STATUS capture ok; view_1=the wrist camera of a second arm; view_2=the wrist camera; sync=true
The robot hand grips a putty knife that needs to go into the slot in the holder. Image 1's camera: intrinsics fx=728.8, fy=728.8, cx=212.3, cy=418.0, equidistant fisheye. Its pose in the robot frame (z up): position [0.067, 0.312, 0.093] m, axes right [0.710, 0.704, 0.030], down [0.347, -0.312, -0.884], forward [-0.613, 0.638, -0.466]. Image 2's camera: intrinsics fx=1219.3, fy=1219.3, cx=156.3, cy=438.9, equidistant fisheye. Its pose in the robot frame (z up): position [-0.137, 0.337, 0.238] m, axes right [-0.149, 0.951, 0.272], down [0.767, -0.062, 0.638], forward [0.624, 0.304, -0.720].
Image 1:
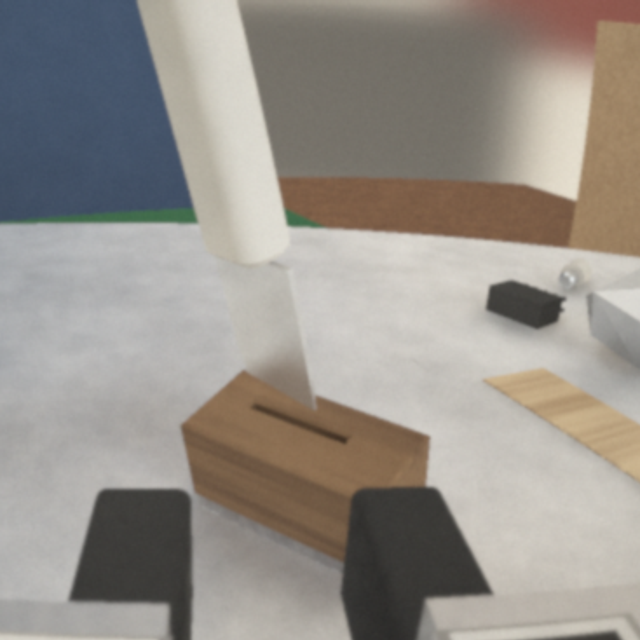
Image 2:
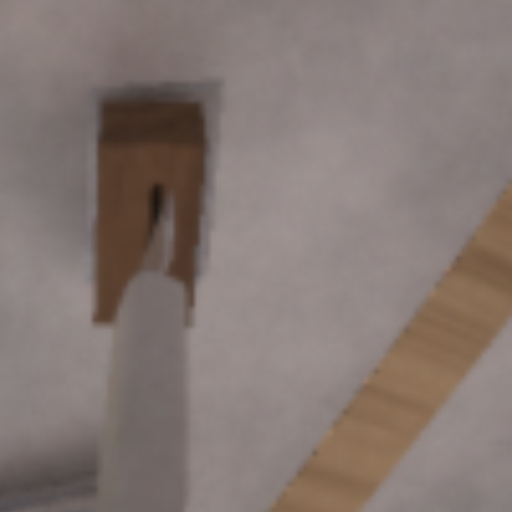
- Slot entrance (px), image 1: (297, 420)
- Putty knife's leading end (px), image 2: (154, 234)
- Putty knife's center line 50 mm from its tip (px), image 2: (147, 360)
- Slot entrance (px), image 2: (154, 231)
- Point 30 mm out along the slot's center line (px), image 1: (287, 292)
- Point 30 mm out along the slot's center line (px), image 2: (156, 311)
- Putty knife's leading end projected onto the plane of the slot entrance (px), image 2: (153, 217)
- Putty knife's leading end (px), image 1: (280, 389)
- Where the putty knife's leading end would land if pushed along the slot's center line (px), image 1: (282, 416)
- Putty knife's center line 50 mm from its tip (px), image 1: (224, 150)
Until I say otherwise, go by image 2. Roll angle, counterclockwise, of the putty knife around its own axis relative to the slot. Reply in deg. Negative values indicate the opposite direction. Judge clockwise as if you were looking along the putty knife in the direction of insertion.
-15
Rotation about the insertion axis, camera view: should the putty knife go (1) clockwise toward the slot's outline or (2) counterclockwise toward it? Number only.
2
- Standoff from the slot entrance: 6.9 mm
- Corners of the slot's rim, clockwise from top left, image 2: (152, 184), (162, 184), (156, 276), (147, 276)
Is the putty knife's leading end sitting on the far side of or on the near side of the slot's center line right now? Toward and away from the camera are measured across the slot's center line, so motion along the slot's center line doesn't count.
Near side
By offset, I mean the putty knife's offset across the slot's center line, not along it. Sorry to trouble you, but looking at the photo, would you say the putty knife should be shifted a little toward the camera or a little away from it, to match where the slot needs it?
away
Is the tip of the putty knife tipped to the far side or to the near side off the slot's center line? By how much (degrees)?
Far side, 5°
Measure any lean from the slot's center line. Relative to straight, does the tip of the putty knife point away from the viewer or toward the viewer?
away
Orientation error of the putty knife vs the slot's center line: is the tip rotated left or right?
Right
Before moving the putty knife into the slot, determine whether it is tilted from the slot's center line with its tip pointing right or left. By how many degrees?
Right, 2°
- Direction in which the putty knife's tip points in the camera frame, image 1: [0.23, 0.77, 0.60]
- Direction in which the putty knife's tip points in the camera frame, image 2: [0.02, -0.58, 0.82]
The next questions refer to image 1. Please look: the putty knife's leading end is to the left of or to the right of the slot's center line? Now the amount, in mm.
Left, 3.0 mm
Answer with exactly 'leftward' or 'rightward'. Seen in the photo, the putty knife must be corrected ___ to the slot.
rightward
